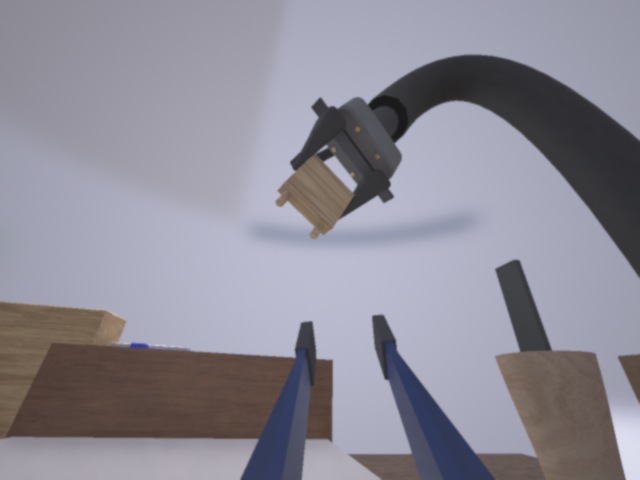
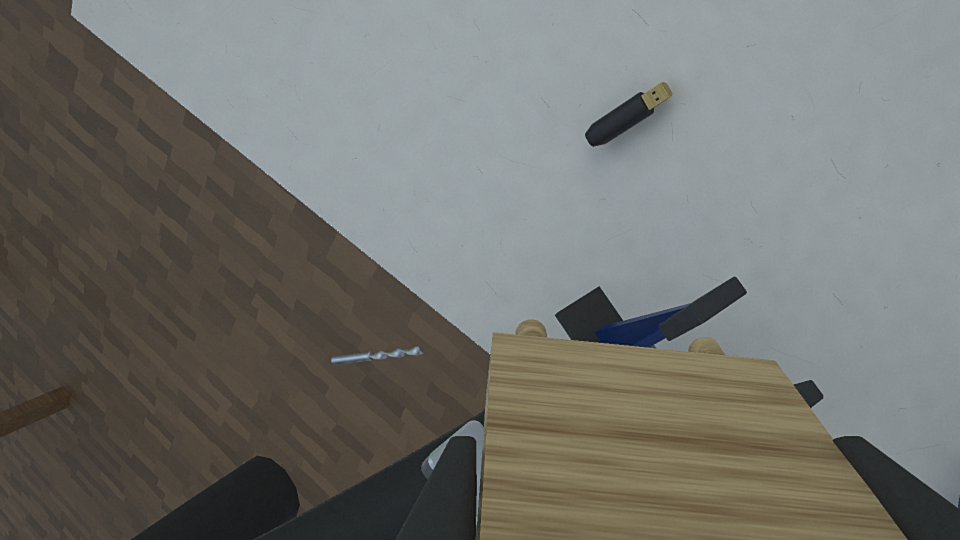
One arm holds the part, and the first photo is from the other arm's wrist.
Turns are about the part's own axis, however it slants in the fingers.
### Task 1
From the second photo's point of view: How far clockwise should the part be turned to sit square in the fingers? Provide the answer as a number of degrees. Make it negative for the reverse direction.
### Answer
-5
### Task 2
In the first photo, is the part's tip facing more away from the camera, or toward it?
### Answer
Toward
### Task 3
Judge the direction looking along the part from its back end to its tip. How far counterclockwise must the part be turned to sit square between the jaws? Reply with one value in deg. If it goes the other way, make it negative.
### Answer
5
